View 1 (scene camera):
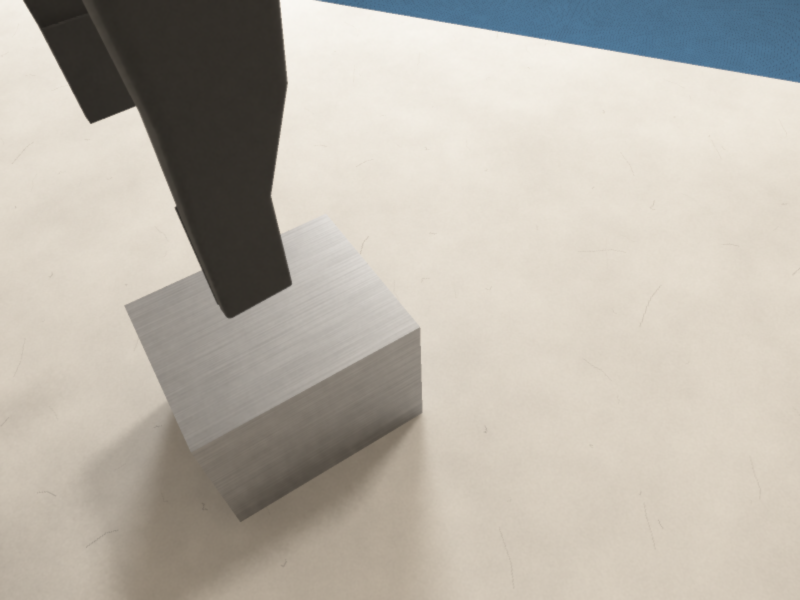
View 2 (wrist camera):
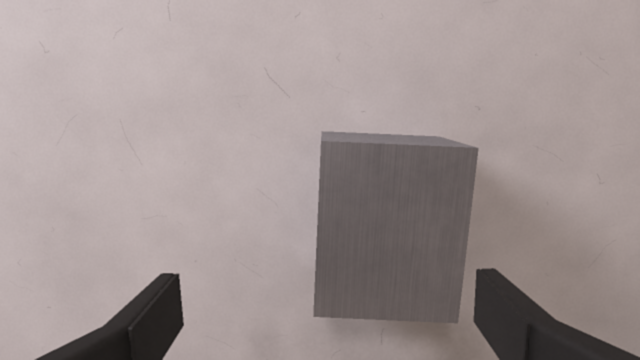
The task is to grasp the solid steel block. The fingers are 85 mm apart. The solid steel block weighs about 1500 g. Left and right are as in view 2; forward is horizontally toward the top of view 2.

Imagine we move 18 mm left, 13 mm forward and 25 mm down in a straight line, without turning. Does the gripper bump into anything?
No.
